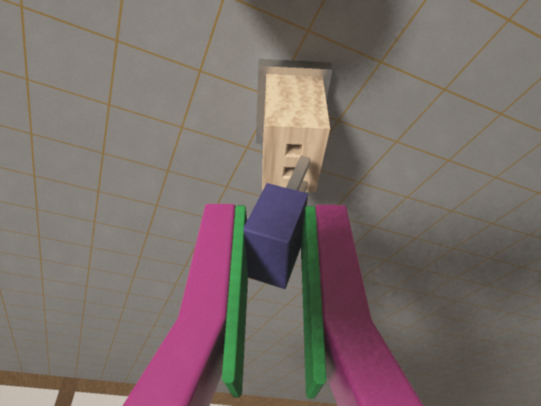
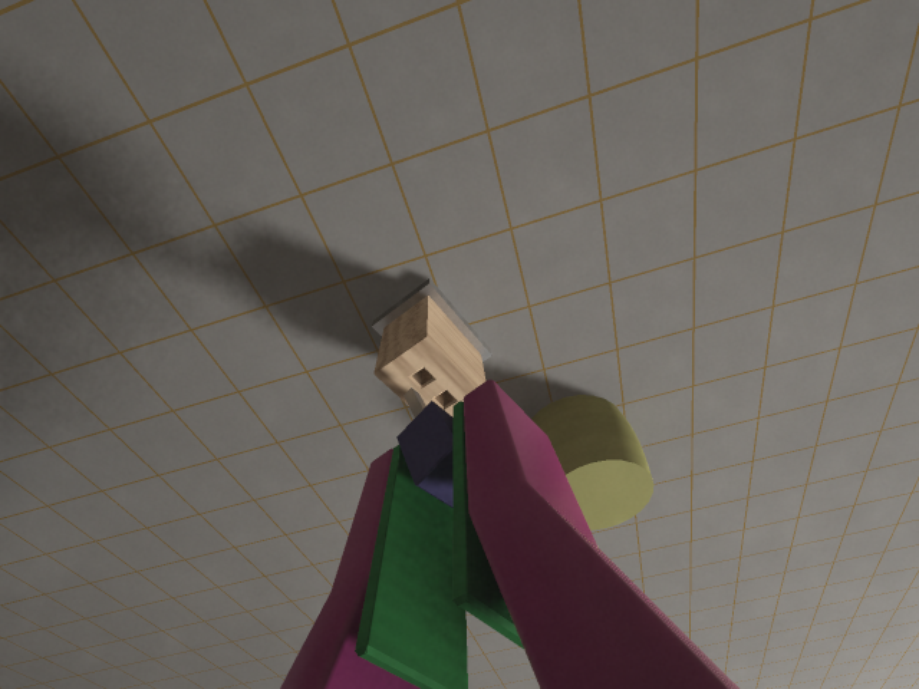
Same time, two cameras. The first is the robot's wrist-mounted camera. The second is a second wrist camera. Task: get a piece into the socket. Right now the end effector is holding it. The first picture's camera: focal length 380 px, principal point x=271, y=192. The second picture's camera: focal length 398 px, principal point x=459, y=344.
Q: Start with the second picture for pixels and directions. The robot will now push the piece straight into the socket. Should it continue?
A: Not yet. Tilt the piece's rear end 17° to the left and 10° further from the camera, pivoting on its tip. Roll it 3° clockwise, as seen from its rear end. Shift the piece 2.1 mm to the right and 1.6 mm nearer to the camera. Then guide it straight in.
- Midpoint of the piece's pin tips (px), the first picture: x=304, y=172
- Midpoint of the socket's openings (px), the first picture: x=292, y=162
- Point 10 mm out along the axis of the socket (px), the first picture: x=294, y=192
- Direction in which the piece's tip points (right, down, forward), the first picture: [0.33, -0.68, 0.66]
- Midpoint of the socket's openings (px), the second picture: x=433, y=389
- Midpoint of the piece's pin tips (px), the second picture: x=424, y=404
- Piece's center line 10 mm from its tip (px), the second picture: x=437, y=428
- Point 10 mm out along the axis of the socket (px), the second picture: x=433, y=419
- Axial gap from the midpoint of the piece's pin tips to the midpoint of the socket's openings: 3.3 mm
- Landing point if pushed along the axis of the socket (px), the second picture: x=424, y=394
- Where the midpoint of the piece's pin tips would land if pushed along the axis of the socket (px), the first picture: x=303, y=162

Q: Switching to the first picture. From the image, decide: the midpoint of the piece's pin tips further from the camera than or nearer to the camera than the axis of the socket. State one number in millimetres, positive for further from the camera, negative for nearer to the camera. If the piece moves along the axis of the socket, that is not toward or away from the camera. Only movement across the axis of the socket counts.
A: 0.5
